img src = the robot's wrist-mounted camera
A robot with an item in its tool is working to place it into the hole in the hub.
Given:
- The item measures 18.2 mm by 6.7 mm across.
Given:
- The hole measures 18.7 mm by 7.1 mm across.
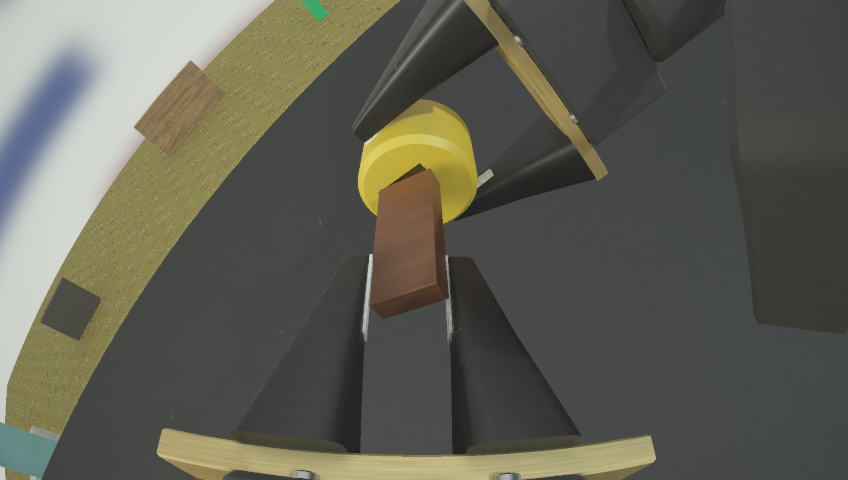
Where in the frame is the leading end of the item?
[409, 186]
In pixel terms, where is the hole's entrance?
[405, 185]
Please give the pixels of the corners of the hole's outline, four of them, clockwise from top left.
[377, 194], [419, 163], [434, 177], [392, 206]
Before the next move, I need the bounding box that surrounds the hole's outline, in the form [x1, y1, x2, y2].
[377, 163, 434, 206]
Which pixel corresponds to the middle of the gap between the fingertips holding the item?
[408, 260]
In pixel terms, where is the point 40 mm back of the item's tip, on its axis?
[408, 282]
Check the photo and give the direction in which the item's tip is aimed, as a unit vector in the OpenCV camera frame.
[-0.02, -0.69, 0.72]
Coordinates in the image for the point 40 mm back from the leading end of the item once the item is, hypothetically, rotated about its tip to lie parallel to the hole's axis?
[407, 286]
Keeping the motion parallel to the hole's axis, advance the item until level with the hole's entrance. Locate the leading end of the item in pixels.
[409, 180]
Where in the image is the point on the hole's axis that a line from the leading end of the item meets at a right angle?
[405, 191]
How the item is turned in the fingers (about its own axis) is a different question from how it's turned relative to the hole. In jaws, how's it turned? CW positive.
-29°
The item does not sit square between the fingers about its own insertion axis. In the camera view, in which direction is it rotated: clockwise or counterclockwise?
Counterclockwise
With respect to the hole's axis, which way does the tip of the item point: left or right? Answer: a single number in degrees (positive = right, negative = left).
0
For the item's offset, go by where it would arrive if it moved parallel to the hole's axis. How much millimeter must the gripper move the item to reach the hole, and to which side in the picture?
1.3 mm to the left
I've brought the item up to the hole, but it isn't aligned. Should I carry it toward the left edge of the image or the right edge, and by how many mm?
The left edge, 1.3 mm
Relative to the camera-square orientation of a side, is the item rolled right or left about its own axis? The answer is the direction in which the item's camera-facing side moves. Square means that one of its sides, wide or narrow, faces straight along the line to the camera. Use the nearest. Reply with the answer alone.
Left
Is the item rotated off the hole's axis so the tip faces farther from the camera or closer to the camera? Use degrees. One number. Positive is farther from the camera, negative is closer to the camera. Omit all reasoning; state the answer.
2
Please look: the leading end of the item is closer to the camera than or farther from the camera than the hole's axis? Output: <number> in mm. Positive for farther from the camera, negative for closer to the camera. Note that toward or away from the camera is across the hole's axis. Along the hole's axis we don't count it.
-2.2
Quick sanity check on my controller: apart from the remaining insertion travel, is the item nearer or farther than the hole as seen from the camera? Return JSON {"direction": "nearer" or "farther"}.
{"direction": "nearer"}
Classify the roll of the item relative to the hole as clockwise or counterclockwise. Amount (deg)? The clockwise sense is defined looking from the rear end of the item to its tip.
Clockwise, 14 deg
